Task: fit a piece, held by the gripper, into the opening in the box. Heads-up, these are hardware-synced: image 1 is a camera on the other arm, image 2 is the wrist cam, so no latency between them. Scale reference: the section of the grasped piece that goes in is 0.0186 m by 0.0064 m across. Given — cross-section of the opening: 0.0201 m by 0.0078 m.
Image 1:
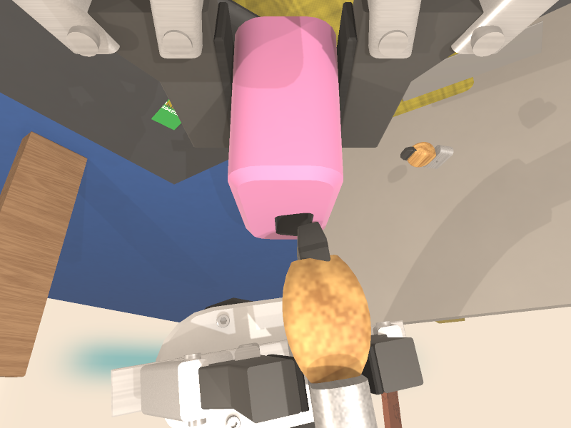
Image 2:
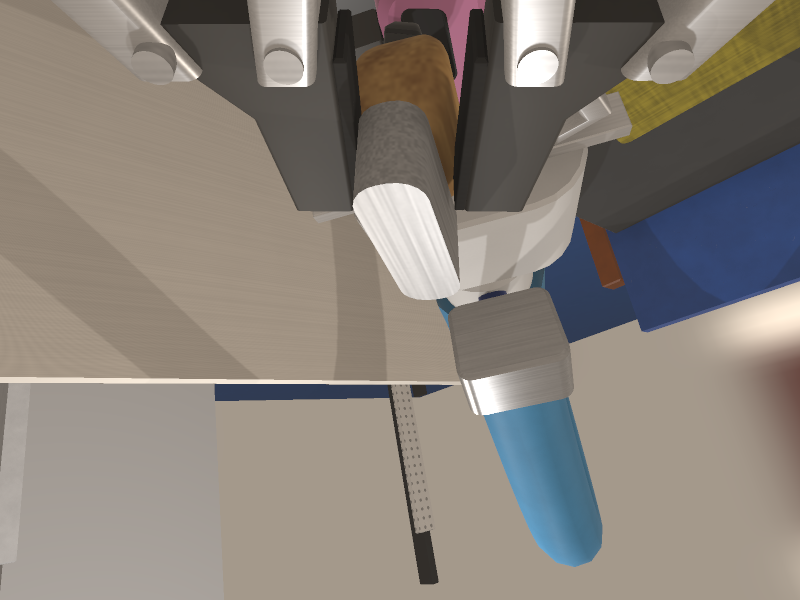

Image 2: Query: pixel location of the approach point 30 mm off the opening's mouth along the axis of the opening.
(460, 160)
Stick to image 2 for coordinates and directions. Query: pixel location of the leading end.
(413, 50)
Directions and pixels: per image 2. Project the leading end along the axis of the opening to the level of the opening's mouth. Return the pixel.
(412, 48)
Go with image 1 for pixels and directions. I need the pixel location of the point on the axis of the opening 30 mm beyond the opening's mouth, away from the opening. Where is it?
(294, 361)
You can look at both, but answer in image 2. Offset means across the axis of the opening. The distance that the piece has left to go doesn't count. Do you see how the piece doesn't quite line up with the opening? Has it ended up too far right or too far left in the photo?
It's ended up too far left.
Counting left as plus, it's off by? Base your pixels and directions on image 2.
3.4 mm
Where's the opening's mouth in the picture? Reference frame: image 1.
(293, 226)
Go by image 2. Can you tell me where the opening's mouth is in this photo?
(431, 52)
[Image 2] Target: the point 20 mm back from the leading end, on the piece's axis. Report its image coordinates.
(413, 123)
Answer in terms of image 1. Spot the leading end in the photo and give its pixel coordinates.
(307, 230)
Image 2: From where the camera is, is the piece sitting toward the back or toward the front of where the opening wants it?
front
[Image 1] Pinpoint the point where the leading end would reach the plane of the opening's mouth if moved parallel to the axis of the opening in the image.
(307, 228)
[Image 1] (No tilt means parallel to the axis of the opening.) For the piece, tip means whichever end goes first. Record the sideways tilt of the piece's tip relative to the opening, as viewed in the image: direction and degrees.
Left, 9°
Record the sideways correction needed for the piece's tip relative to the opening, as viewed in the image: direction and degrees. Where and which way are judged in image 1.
Right, 9°
